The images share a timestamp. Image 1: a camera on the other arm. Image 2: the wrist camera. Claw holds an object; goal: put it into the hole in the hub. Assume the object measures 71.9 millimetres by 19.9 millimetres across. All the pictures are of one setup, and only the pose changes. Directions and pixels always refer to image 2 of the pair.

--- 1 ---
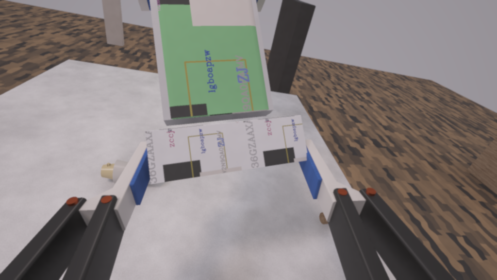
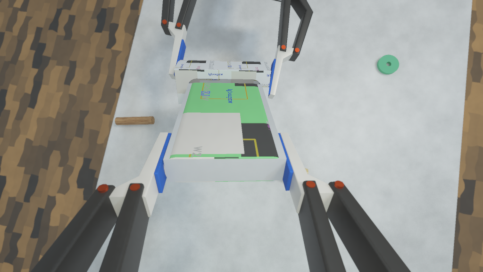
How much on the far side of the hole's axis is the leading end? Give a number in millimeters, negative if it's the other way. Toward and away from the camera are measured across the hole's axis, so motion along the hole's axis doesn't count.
0.0
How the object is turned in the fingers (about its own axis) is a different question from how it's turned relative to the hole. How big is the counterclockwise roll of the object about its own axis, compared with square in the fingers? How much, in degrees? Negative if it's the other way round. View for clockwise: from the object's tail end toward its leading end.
0
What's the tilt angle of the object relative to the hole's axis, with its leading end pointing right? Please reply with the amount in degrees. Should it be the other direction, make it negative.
0
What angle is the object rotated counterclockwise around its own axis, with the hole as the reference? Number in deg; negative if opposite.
0
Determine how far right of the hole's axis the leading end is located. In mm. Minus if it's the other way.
0.0
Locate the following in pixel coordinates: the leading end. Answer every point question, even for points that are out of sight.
(224, 92)
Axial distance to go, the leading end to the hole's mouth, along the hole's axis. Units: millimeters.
7.5 mm

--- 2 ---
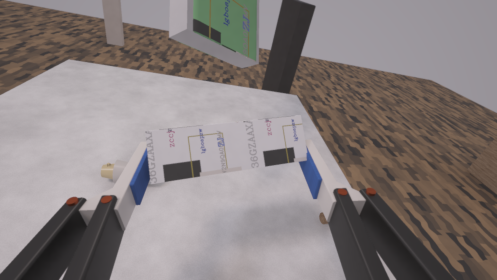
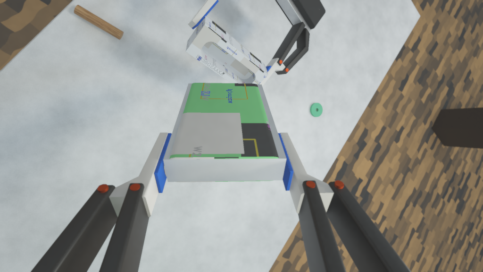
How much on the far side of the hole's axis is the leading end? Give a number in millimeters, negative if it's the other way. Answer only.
-1.3
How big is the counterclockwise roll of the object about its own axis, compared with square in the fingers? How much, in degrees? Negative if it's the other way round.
0
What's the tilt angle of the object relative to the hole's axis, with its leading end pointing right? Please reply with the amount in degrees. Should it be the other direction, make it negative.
2
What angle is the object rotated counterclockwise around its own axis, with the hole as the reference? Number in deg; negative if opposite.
38
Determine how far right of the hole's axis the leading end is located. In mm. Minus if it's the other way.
-8.1
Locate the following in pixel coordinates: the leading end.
(224, 92)
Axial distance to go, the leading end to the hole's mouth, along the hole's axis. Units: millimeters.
56.1 mm

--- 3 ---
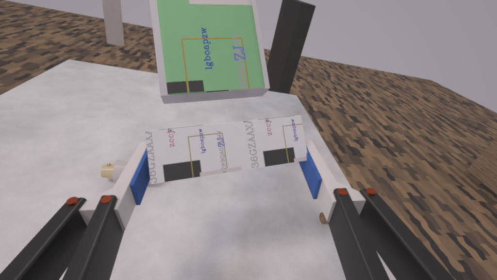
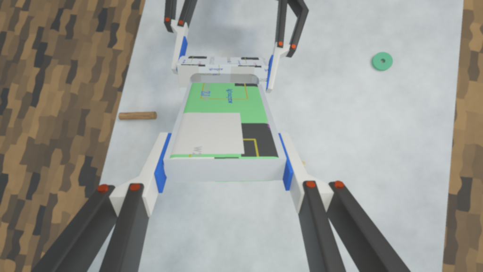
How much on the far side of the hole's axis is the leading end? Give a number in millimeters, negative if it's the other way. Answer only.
0.0
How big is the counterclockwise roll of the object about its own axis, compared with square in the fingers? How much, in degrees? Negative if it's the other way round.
0
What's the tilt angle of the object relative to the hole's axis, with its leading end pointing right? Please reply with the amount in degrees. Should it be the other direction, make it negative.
0
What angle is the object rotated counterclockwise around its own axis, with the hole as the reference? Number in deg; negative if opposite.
0
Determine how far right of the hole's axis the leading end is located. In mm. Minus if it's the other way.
0.2
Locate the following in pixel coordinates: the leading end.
(224, 92)
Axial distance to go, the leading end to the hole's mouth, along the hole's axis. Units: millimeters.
22.8 mm

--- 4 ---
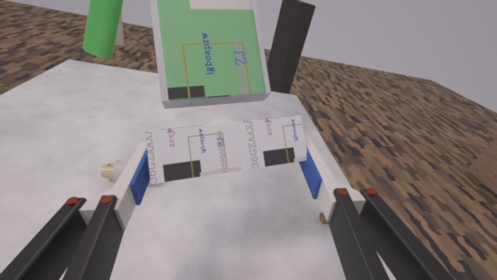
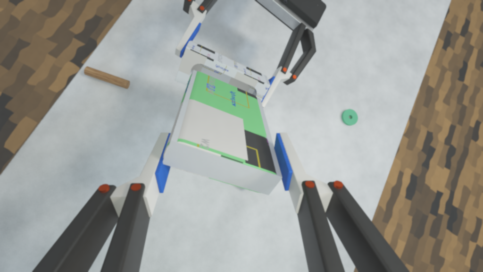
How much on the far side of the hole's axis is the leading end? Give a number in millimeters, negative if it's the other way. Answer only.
-0.1
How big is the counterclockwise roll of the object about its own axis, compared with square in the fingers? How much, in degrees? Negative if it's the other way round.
-24
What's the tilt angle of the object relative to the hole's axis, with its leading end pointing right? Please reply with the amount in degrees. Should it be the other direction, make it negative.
0
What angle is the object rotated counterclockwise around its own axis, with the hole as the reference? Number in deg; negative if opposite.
0
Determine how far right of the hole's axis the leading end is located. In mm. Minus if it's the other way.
0.1
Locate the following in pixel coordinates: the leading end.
(224, 92)
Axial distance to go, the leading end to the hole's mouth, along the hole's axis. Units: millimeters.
19.2 mm
